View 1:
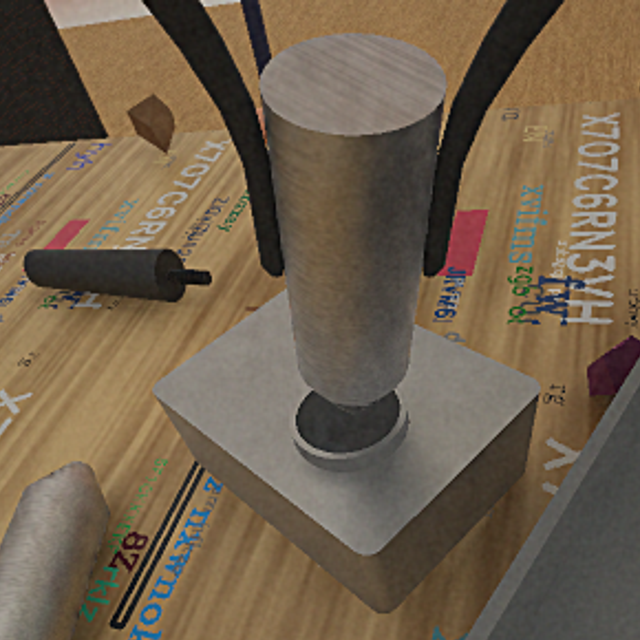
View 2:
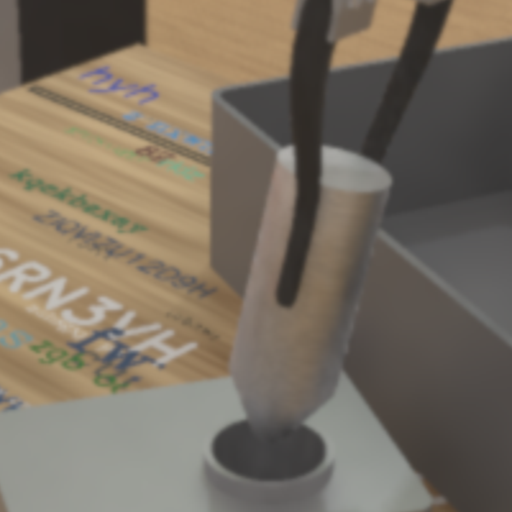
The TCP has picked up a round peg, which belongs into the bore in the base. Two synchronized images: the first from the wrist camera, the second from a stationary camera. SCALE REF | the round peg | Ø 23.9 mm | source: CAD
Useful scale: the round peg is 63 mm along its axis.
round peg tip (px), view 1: (353, 401)
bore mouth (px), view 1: (347, 412)
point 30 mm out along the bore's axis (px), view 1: (321, 300)
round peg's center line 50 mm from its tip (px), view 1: (353, 187)
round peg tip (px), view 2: (268, 434)
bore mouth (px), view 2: (268, 448)
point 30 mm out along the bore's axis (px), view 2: (272, 330)
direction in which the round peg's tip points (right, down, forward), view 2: [-0.20, 0.86, 0.46]
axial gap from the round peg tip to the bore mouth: 2.3 mm
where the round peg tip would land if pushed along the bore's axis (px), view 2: (268, 443)
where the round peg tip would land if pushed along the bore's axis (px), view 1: (354, 408)
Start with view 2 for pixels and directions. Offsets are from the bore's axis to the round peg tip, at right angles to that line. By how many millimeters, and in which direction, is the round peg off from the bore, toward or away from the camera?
2.1 mm away from the camera
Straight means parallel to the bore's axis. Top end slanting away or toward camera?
away
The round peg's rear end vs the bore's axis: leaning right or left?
right
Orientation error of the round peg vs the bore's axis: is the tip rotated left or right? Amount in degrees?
left, 11 deg
